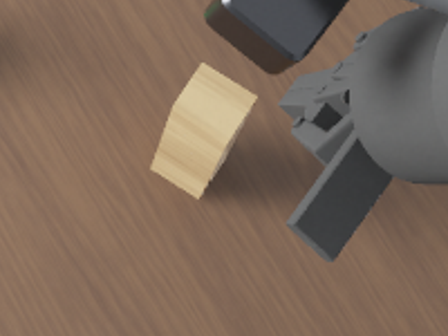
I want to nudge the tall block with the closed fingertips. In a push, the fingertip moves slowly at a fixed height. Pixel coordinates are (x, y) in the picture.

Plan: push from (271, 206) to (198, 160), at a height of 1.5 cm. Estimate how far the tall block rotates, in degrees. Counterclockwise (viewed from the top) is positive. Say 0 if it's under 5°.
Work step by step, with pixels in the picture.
In the picture, it goes mostly left.
The center of mass is at (200, 135). Projected to the push's height, it's at (191, 156).
The push's line passes through the center of mass.
Pushing left, through the center of mass, slides it with almost no turn.
Answer: 0
